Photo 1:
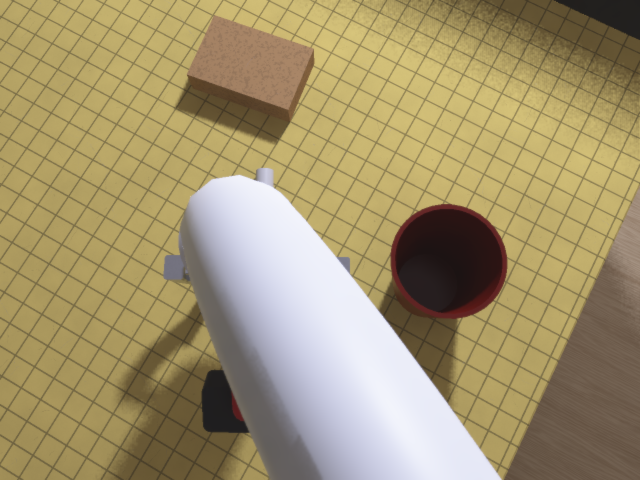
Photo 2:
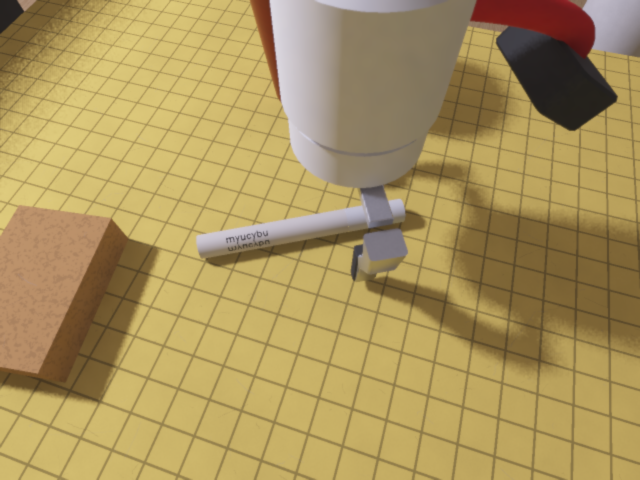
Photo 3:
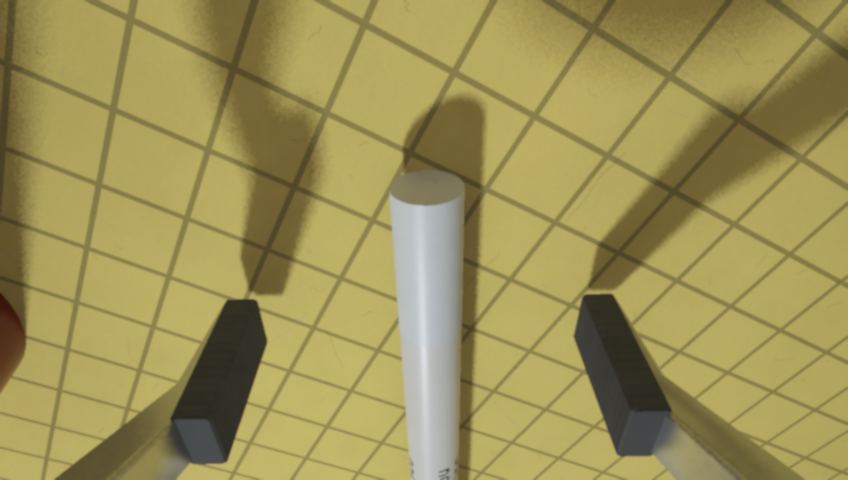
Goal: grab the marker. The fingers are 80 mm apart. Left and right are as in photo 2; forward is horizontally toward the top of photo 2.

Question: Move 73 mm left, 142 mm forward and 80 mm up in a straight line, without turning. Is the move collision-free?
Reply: No
